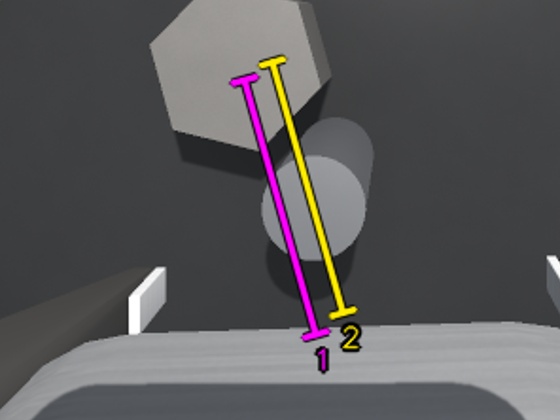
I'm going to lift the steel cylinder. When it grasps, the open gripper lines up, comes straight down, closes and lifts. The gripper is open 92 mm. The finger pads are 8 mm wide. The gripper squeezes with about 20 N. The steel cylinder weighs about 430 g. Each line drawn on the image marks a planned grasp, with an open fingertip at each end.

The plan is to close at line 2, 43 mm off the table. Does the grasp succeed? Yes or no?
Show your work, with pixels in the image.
Open fingertips: (272, 62) and (343, 312)
Way in: clear.
The fingers overlap it by 23 mm from their tips.
Width at the pads: 32 mm
Once gripped, the pads press on it about 5° from head-on.
Weight: about 430 g
Center of mass: (326, 177), 5 mm horizontally from the middle of where it's gripped
The pads can hold that.
Answer: Yes
